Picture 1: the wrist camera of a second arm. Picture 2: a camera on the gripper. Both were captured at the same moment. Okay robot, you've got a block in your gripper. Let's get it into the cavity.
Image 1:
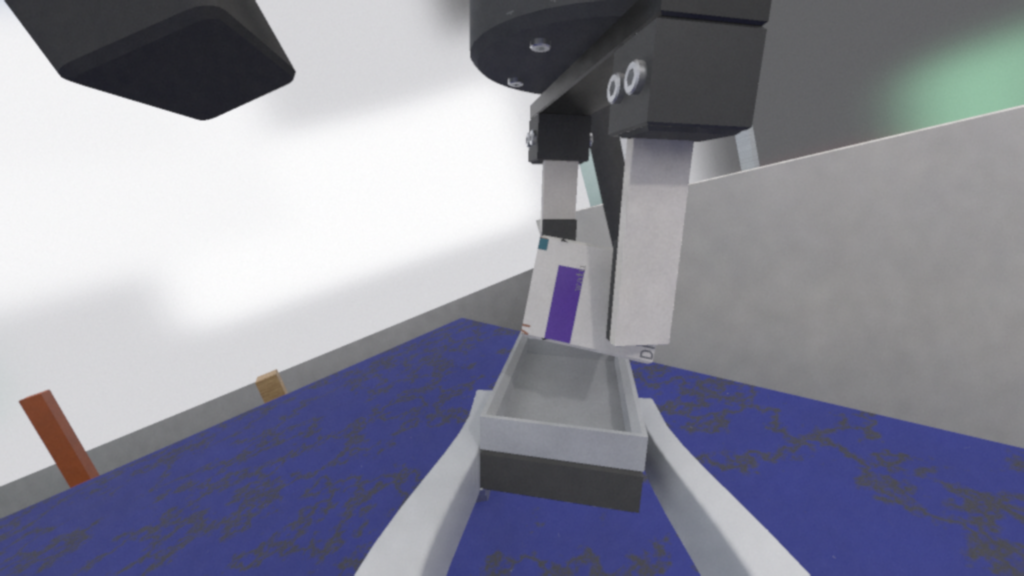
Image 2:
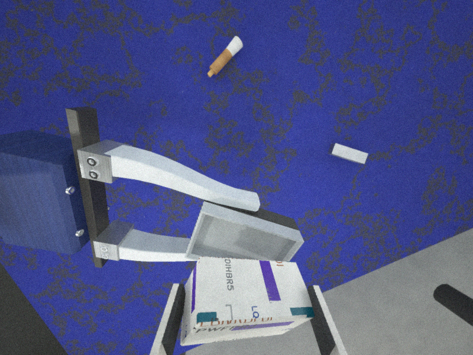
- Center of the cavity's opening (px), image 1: (567, 369)
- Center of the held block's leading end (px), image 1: (583, 334)
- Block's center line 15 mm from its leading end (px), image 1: (592, 290)
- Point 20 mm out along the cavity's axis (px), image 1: (570, 313)
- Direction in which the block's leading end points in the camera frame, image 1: [-0.19, 0.98, 0.05]
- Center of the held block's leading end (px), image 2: (240, 272)
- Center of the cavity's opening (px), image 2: (242, 250)
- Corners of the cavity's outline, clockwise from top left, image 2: (204, 216), (297, 243), (272, 277), (190, 256)
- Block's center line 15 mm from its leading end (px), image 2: (245, 301)
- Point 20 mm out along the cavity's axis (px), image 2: (243, 279)
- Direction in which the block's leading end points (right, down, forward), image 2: [-0.14, -0.61, 0.78]
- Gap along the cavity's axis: 12.8 mm
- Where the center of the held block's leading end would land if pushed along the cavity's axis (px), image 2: (240, 254)
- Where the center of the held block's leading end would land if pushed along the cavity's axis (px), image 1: (581, 370)

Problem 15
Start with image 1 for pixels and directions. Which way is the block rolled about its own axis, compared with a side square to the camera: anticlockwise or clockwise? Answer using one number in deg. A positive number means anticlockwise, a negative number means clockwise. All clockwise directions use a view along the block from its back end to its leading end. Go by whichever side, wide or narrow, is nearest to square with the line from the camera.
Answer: 1.8

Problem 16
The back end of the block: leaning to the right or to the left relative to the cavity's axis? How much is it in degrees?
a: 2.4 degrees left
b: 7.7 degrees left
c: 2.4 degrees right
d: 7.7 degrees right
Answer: d

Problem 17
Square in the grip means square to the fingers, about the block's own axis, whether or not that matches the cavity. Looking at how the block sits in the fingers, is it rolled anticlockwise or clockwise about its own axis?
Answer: Clockwise

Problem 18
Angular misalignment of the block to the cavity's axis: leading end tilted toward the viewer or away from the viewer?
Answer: Toward

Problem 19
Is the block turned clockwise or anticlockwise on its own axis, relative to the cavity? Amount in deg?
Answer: 0.8 degrees clockwise

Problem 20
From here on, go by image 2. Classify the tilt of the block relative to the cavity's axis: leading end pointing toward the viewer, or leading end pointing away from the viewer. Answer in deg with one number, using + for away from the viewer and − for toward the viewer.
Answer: -11.9

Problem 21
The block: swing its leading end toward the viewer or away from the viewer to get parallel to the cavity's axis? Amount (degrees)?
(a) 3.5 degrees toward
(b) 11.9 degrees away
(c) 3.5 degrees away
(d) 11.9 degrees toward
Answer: b

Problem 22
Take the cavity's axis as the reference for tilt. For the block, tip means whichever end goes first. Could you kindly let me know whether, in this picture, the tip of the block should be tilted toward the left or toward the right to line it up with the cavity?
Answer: The tip should be tilted toward the right.

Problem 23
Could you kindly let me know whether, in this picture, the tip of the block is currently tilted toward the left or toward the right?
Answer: The tip is tilted toward the left.

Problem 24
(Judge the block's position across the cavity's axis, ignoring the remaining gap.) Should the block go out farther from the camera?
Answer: No
